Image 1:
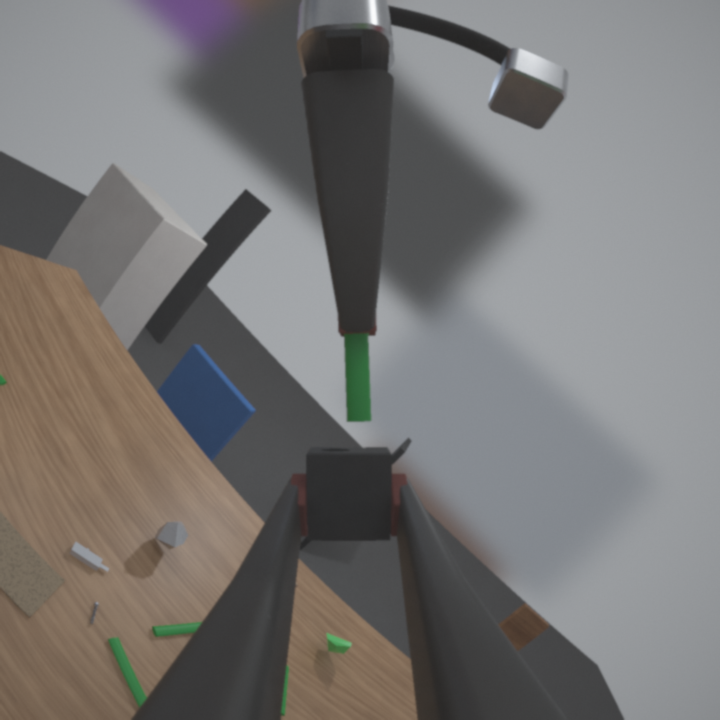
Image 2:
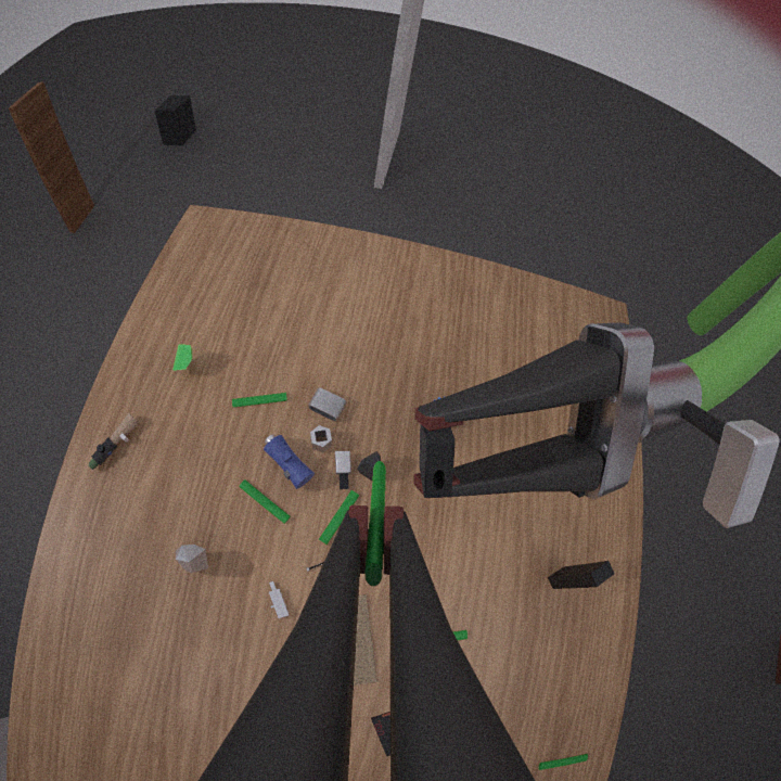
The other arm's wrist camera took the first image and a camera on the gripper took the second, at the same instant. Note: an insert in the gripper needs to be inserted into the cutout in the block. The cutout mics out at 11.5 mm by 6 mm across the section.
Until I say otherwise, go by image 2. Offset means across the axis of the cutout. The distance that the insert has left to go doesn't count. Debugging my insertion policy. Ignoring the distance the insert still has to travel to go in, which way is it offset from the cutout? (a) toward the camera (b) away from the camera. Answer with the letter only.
a
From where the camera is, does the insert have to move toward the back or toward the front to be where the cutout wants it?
back
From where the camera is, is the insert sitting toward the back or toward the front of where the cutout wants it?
front
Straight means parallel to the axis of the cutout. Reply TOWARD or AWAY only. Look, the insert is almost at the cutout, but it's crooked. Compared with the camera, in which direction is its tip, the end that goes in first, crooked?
TOWARD
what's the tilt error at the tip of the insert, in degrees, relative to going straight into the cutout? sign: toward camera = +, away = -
+2°
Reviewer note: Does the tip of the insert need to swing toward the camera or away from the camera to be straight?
The tip needs to swing 2° away from the camera.
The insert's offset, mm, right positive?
-27.4 mm
